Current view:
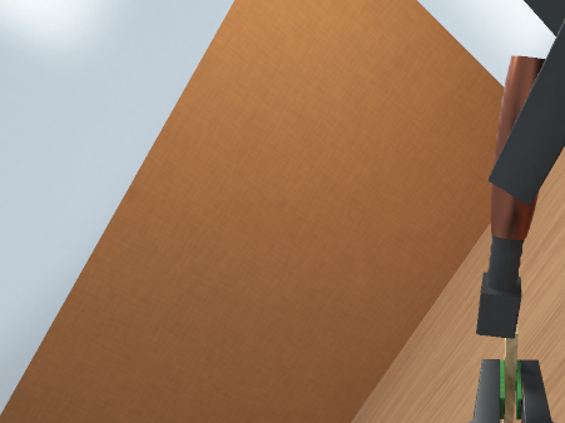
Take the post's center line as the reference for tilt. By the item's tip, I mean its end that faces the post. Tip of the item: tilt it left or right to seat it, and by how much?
Right by 6.0°
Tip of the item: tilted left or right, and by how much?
Left by 6.0°
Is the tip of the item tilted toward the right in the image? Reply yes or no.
no
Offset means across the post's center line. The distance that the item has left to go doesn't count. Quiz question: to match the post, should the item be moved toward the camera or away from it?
Away from it
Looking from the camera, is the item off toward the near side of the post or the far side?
Near side
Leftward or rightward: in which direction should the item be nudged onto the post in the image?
Rightward
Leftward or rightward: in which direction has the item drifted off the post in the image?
Leftward
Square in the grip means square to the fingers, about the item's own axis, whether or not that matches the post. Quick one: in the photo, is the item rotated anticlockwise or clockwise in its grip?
It's rotated anticlockwise in its grip.
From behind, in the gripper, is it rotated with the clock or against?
against
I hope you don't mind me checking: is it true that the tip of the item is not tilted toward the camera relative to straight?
No
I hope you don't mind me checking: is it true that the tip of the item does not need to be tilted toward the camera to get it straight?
Yes
